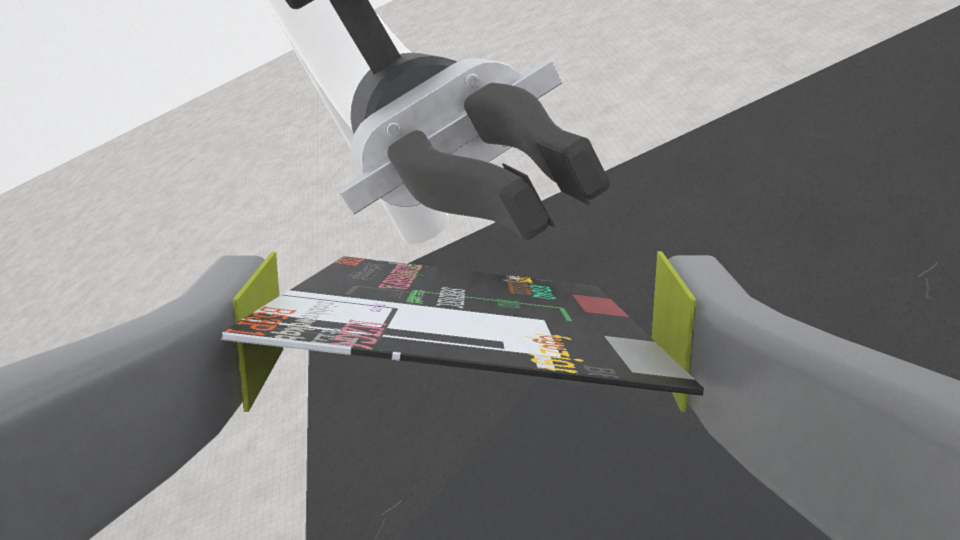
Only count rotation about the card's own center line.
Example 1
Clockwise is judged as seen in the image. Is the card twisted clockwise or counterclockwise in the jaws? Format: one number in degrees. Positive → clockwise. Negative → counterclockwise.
6.8
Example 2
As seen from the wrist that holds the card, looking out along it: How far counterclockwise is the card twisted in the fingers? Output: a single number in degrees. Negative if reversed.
-6.8
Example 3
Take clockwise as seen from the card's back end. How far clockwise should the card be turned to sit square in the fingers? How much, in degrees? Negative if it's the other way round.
-6.8
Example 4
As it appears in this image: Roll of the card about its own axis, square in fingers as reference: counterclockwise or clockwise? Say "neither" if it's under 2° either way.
clockwise
